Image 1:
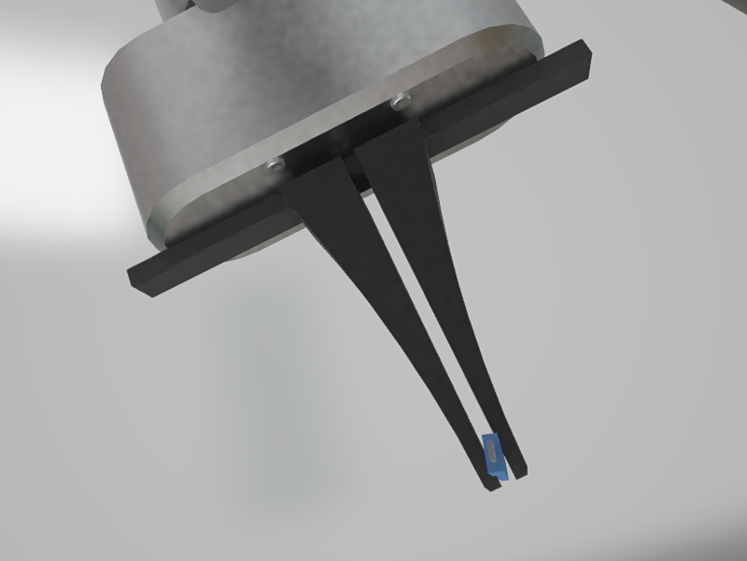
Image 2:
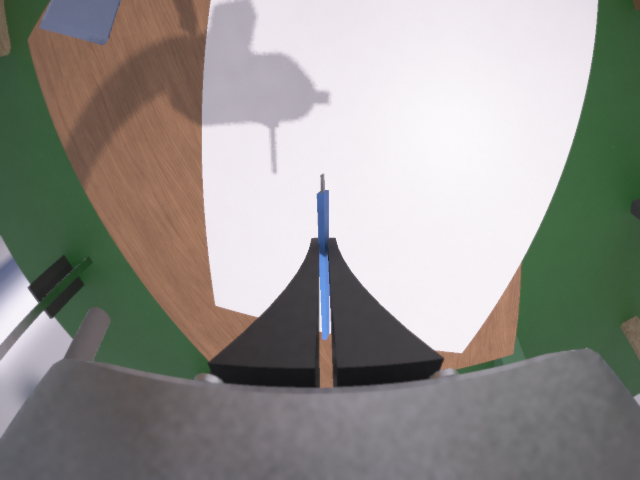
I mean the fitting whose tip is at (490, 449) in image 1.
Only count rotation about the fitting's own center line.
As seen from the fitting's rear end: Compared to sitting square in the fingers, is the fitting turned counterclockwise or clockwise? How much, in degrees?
Counterclockwise, 17°

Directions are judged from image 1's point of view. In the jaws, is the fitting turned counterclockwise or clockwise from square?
Clockwise

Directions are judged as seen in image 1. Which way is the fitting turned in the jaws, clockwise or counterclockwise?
Clockwise

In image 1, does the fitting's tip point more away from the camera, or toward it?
Toward
